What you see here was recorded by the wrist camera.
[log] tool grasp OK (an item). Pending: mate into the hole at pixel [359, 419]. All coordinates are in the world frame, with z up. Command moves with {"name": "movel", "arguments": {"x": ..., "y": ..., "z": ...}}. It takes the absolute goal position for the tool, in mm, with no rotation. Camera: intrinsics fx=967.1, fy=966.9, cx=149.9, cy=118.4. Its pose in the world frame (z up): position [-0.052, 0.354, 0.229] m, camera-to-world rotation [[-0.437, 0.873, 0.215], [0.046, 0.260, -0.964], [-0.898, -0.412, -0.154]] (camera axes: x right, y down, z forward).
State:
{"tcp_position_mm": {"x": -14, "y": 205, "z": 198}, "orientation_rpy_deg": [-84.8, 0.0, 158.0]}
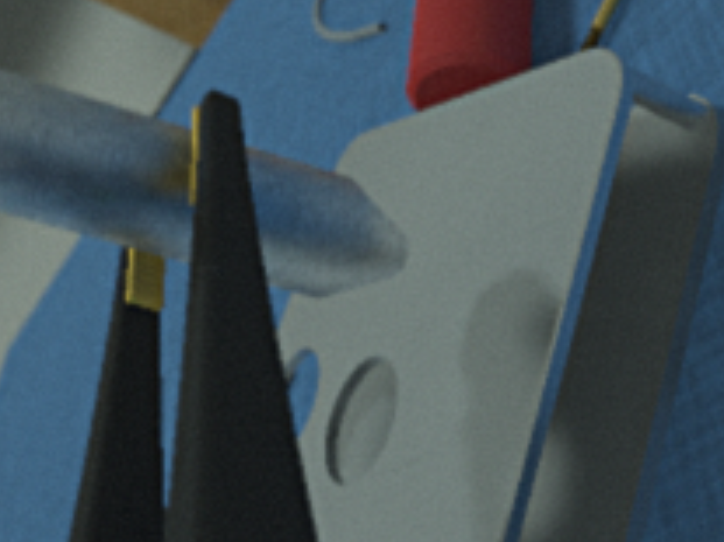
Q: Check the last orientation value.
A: [-84.8, 0.0, 158.0]
